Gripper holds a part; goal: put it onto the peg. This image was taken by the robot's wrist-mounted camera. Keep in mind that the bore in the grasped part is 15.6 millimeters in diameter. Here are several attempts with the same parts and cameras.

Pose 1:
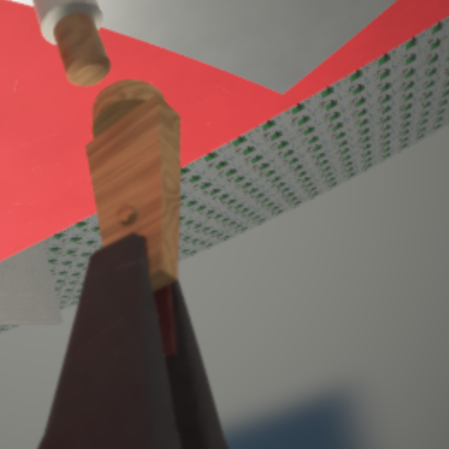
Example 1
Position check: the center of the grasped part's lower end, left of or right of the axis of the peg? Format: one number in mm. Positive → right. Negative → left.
8

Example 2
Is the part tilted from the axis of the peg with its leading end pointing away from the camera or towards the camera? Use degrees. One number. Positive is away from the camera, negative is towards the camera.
21.7

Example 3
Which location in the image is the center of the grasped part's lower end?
[129, 109]

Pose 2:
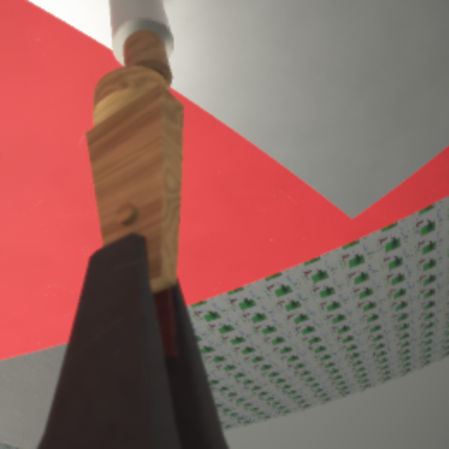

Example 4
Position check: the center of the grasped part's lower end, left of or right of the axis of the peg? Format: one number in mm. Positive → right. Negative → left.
-6

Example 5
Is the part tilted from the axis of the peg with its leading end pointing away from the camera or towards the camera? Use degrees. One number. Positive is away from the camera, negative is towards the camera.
-6.1

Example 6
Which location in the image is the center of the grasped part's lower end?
[131, 95]

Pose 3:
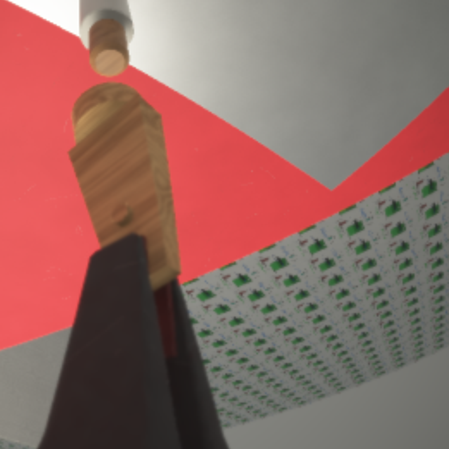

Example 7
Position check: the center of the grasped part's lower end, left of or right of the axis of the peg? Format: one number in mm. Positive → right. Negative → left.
-2

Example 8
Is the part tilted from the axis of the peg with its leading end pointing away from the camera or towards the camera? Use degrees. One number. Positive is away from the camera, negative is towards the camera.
0.6

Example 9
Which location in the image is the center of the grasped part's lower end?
[108, 113]

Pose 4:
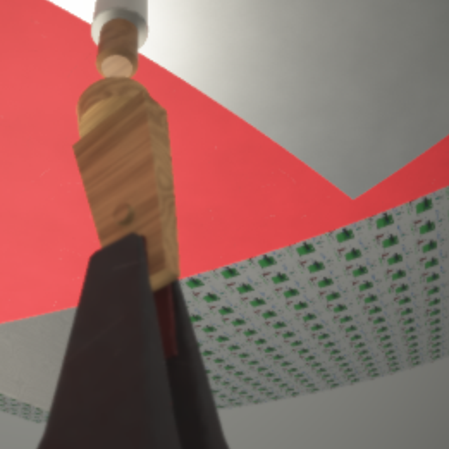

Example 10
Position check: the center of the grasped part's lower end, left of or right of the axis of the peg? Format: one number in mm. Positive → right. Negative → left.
0

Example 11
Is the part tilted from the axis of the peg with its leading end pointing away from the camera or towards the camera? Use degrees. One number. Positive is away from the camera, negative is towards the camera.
3.5

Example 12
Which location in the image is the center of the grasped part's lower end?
[114, 107]

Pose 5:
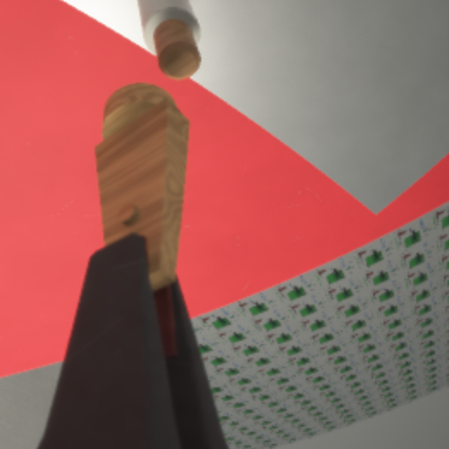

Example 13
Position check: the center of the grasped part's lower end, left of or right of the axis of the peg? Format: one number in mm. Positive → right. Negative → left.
-15

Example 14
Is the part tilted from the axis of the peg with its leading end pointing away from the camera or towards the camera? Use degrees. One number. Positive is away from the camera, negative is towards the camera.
-1.4

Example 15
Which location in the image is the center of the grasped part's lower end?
[140, 113]

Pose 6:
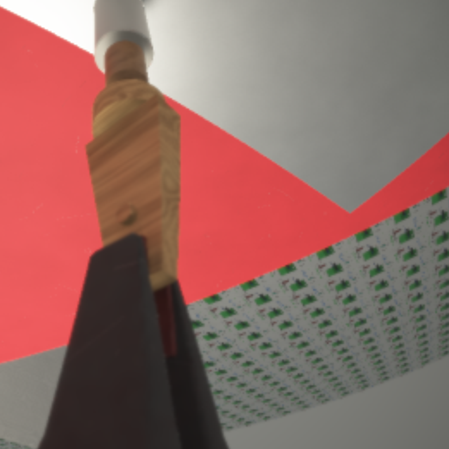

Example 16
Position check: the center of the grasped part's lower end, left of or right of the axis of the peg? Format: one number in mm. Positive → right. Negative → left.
0

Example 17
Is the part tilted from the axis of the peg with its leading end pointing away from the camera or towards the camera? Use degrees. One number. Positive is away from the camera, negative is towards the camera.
0.0

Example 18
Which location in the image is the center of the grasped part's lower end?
[129, 109]

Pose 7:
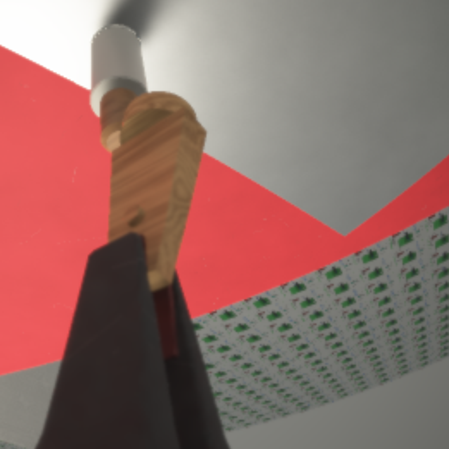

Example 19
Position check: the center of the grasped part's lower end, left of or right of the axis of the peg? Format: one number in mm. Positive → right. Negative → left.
13

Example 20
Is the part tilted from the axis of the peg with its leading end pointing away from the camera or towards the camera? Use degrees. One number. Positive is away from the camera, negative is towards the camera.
5.3

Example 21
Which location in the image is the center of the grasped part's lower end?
[160, 122]

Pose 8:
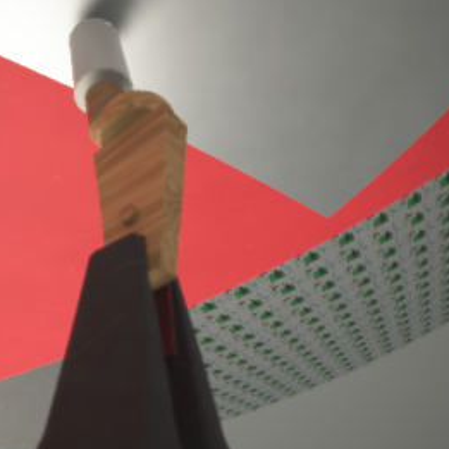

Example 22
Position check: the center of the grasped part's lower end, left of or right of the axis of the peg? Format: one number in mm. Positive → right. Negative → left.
9

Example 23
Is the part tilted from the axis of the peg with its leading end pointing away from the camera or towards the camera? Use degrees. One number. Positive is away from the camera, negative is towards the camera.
6.0

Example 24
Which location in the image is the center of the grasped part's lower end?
[138, 121]
